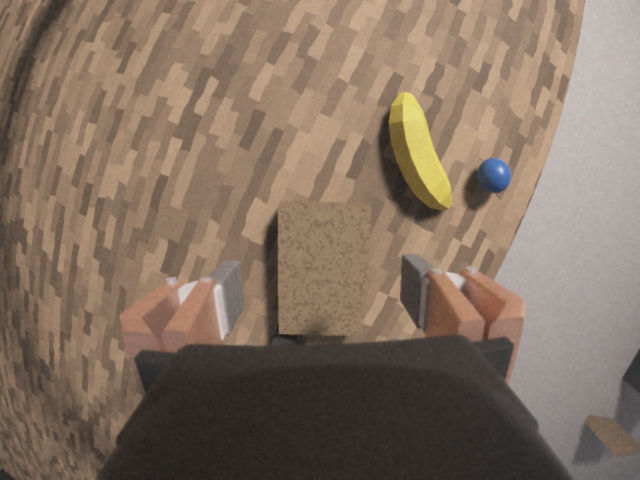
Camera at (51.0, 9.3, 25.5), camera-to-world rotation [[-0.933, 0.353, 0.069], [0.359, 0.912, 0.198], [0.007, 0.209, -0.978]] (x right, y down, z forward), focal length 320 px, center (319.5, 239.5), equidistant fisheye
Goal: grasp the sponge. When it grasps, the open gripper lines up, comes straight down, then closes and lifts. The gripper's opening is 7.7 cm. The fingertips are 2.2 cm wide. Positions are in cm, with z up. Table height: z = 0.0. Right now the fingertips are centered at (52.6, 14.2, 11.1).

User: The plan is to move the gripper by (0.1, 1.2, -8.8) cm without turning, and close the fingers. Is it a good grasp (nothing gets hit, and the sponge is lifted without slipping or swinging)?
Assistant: Yes
